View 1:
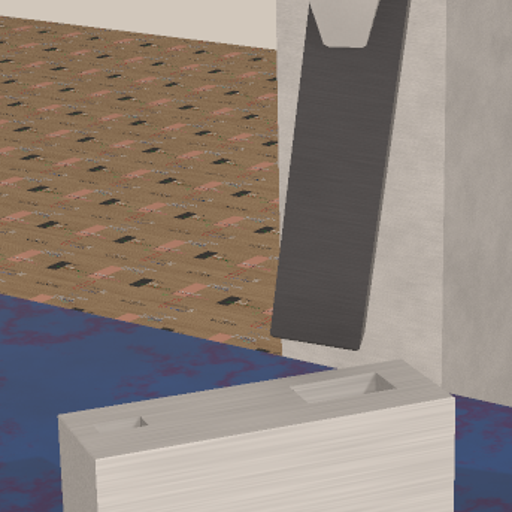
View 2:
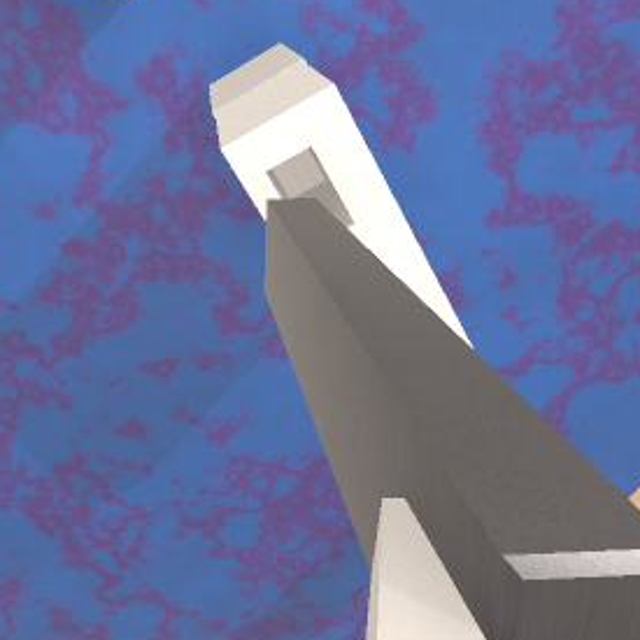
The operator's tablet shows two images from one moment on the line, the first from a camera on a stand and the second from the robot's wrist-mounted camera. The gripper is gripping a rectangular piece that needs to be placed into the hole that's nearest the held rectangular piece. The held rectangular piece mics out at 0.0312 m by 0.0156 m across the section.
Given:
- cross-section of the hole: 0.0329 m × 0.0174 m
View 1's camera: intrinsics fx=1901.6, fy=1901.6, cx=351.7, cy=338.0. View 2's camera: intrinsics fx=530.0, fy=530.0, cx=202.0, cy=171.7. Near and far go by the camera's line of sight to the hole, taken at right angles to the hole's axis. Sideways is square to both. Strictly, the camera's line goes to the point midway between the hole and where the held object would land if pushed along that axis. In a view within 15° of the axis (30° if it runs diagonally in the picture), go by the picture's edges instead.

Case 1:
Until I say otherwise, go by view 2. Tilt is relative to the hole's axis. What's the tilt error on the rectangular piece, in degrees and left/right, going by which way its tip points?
5° left
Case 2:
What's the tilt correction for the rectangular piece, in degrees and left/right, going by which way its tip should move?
5° right
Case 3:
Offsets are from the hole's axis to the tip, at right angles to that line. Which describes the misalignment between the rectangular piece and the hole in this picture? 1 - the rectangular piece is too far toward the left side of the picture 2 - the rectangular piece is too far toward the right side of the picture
1
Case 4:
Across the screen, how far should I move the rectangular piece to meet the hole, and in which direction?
12.7 mm to the right
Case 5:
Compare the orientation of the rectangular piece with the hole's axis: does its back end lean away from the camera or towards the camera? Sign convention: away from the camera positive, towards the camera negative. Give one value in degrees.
-6
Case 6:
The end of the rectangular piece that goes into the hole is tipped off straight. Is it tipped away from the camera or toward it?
away
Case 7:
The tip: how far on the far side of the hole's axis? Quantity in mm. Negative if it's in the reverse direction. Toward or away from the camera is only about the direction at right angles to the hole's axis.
5.1
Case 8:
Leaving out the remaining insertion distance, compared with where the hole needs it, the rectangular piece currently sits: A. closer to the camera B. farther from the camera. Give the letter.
B
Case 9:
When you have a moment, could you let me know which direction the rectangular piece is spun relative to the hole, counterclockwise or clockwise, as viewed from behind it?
Clockwise
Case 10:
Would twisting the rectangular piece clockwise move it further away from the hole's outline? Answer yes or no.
Yes
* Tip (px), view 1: [317, 337]
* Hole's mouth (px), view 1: [342, 387]
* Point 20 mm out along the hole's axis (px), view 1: [342, 332]
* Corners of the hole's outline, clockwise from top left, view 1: [288, 386], [375, 372], [396, 388], [308, 403]
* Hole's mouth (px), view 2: [311, 198]
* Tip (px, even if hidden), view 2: [288, 244]
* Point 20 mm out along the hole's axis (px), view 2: [324, 222]
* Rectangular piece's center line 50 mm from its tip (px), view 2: [333, 317]
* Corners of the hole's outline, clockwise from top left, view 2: [265, 171], [311, 145], [355, 223], [310, 247]
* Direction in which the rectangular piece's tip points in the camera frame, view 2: [-0.05, -0.20, 0.98]
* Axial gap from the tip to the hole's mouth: 14.7 mm
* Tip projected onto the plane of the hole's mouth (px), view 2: [282, 225]
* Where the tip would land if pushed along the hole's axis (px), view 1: [317, 376]
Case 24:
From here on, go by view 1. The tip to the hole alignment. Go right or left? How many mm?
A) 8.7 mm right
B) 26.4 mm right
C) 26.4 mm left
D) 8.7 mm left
A
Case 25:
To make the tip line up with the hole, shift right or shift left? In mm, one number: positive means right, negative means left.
8.7
